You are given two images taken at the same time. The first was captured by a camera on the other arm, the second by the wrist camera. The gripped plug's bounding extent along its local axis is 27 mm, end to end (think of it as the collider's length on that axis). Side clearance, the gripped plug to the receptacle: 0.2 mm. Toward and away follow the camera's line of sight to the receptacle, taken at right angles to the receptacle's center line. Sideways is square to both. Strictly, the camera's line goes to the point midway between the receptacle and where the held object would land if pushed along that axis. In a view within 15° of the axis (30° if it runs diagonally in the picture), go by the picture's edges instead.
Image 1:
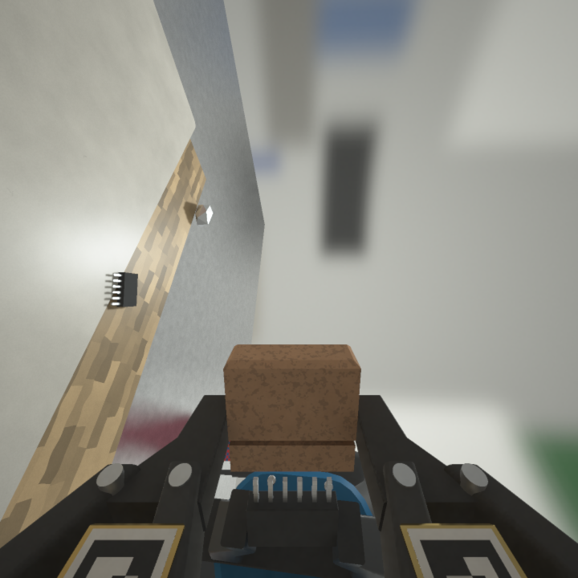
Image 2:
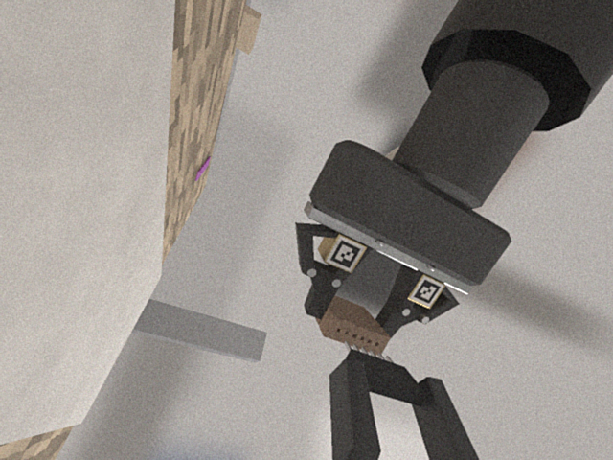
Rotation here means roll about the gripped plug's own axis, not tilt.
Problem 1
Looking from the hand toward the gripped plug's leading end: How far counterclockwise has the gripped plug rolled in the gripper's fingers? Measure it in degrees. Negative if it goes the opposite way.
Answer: -6
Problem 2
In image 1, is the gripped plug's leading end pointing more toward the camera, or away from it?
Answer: Toward
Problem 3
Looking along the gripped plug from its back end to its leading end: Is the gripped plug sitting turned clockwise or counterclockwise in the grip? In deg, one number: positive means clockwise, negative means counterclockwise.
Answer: 6
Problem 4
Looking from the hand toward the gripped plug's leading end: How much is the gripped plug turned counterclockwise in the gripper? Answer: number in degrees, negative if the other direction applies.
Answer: -6
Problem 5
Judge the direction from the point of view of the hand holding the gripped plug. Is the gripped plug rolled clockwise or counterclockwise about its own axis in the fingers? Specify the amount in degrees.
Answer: 6° clockwise
